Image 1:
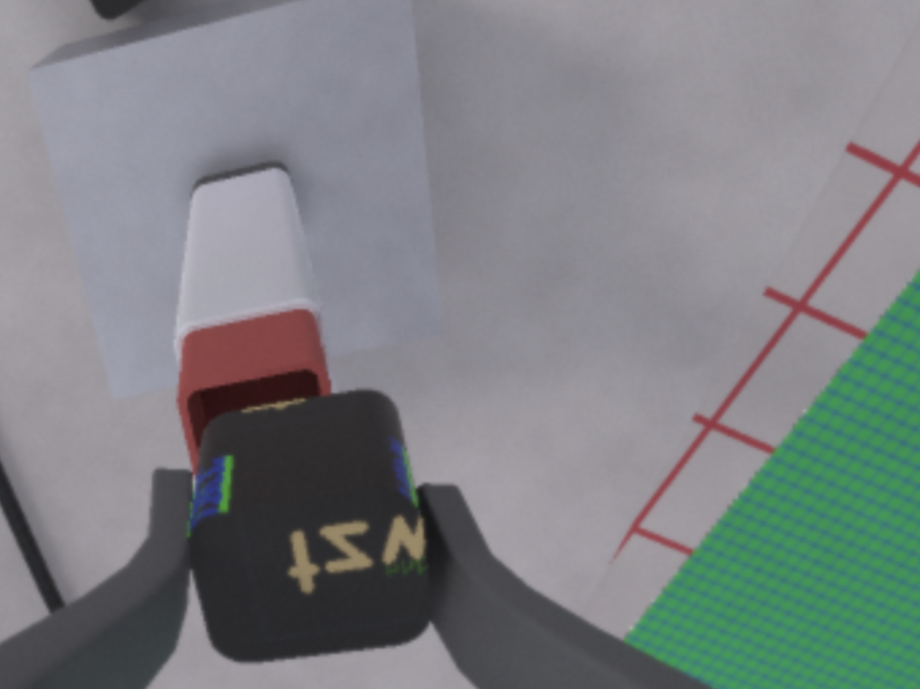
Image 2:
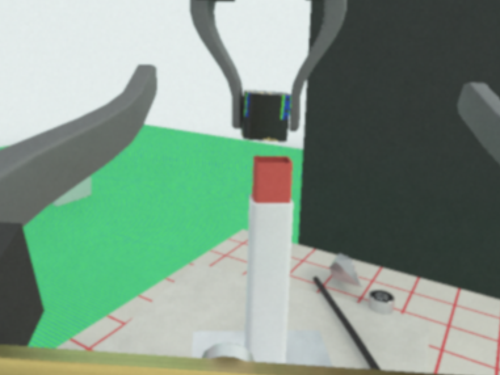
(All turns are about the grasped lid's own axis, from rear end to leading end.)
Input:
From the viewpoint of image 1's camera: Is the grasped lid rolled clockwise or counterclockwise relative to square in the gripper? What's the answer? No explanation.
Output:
counterclockwise
